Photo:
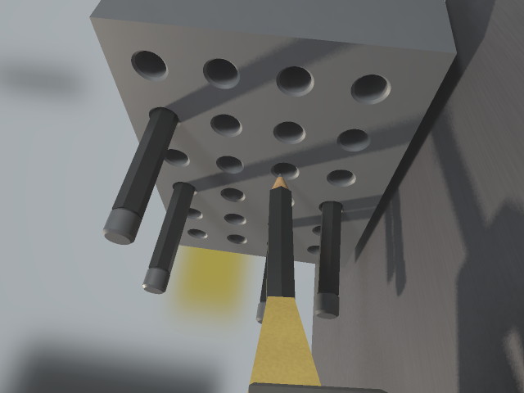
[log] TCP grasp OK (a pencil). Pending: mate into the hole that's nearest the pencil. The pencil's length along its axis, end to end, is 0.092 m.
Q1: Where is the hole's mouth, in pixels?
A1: (285, 171)
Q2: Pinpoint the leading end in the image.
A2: (280, 174)
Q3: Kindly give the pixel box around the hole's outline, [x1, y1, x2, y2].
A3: [273, 164, 297, 178]
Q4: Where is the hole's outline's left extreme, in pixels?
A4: (273, 170)
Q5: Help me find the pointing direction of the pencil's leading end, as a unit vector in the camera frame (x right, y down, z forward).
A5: [0.04, -0.67, 0.74]
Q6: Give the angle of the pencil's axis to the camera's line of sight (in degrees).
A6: 39
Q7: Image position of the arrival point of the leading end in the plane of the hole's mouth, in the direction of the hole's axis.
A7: (280, 171)
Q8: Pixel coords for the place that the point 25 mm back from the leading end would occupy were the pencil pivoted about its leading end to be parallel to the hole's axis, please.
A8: (273, 223)
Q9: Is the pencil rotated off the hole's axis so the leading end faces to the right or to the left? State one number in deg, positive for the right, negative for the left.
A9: -5
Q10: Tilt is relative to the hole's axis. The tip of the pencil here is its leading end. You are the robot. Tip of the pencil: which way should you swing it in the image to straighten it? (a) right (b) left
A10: a
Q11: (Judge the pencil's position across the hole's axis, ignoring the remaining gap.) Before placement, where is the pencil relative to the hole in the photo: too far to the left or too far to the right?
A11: It's too far to the left.
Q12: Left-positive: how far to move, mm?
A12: -1.9 mm
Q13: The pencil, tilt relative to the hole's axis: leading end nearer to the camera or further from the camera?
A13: further
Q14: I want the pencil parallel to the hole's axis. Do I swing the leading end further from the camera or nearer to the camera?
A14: nearer
